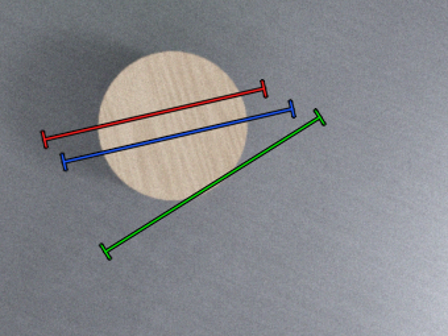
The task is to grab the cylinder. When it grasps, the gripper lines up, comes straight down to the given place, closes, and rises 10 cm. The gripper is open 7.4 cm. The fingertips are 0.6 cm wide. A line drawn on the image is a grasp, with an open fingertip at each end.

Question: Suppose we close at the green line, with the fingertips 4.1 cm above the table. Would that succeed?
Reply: No.
